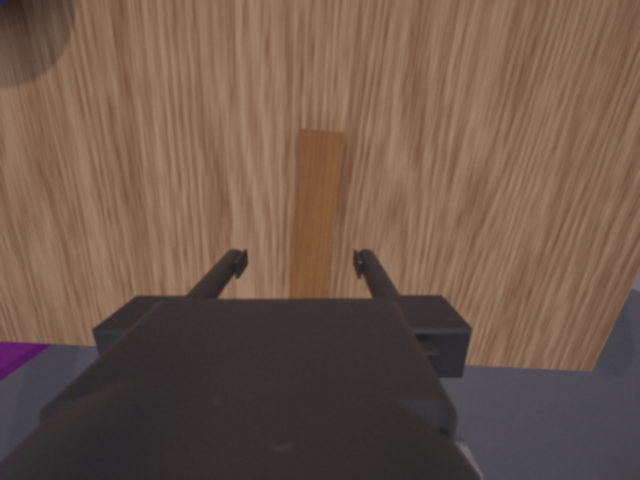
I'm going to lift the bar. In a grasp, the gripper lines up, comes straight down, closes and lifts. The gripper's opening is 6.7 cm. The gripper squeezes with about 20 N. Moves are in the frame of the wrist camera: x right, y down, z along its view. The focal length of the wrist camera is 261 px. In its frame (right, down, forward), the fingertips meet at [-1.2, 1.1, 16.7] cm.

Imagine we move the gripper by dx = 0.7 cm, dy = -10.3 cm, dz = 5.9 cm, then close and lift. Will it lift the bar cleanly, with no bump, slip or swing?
Yes
